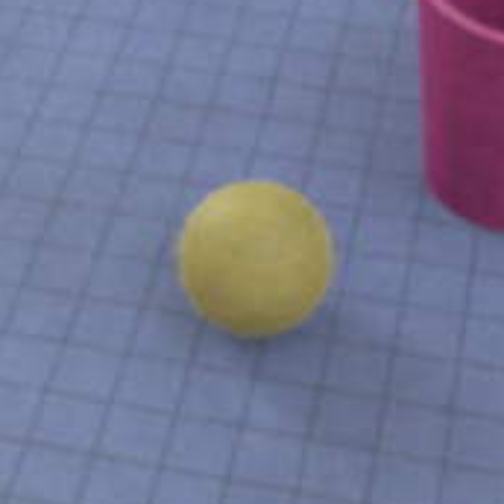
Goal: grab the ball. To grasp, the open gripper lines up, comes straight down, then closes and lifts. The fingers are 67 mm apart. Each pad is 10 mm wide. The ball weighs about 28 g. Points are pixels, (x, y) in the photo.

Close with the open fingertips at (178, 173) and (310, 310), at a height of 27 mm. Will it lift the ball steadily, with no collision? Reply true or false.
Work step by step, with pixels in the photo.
Way in: clear.
The fingers overlap it by 18 mm from their tips.
Width at the pads: 43 mm
Once gripped, the pads press on it about 10° from head-on.
Weight: about 28 g
Center of mass: (255, 258), 2 mm horizontally from the middle of where it's gripped
The pads can hold that.
Answer: true
